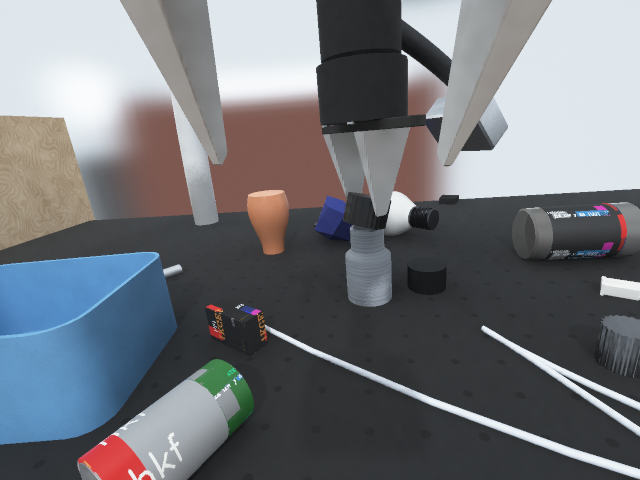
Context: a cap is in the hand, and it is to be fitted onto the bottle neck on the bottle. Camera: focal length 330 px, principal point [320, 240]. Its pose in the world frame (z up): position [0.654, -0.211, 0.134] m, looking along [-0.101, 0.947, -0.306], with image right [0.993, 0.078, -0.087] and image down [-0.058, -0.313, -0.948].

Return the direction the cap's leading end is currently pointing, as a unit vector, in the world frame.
[-0.25, -0.10, -0.96]

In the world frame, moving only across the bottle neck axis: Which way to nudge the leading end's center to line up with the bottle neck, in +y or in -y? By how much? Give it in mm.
Can't tell exactly from this view: somewhere between 6.0 mm +y and 18.0 mm +y. I'd look again from closer, or from another side.

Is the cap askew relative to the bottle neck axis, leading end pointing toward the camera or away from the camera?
Toward

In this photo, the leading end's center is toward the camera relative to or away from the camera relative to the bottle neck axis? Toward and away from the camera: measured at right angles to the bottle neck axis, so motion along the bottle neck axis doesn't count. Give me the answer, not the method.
Toward

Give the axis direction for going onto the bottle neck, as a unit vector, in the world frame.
[0.00, 0.00, -1.00]

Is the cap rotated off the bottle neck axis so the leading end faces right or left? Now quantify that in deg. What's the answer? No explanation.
Left, 14.2°

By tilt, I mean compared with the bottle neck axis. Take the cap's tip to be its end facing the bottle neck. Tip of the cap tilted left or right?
Left

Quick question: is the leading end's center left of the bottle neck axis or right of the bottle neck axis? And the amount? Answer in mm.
Left, 1.9 mm

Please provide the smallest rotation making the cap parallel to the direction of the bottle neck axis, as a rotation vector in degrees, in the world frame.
[6, -14, 0]
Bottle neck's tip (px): [366, 226]
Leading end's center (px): [364, 223]
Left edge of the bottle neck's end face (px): [350, 227]
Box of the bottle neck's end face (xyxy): [350, 222, 382, 231]
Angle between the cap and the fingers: 15.5°
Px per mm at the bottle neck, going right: 1.3
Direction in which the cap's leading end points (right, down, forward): [-0.17, 0.96, 0.23]
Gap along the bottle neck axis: 6.9 mm
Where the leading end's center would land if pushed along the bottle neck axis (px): [364, 232]
